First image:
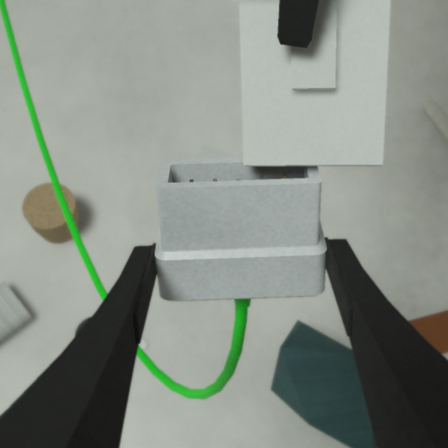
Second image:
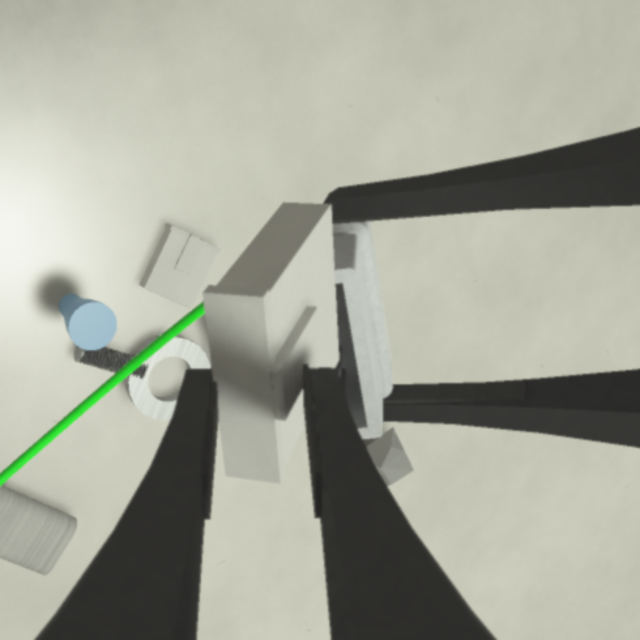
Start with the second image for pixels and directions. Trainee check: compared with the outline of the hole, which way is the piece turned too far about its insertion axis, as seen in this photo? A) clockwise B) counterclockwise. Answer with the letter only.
A

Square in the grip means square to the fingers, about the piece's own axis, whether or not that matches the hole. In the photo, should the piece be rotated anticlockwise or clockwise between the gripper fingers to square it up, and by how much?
It should be rotated 5° clockwise between the fingers.

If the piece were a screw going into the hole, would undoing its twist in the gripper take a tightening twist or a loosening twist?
It would take a tightening twist of 5 degrees.

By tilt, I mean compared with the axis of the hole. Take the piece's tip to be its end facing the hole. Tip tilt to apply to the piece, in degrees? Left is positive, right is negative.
+12°

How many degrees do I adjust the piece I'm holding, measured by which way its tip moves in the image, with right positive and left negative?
-12°

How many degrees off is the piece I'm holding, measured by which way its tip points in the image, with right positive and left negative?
12°

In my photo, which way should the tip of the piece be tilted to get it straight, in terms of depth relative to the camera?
Away from the camera

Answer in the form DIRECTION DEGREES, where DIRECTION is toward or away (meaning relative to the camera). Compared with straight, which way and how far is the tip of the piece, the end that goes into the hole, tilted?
toward 3

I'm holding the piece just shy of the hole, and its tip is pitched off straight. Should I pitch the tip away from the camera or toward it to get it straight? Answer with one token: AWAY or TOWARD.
AWAY

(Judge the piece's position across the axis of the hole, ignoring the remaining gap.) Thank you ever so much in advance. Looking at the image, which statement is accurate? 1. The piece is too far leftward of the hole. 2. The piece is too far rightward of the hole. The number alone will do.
1

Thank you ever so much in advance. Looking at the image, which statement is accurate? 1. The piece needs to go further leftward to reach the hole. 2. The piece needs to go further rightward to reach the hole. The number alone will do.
2

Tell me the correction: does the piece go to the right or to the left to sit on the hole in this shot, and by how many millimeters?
To the right, 4.1 millimeters

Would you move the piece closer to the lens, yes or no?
No

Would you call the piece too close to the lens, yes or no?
Yes
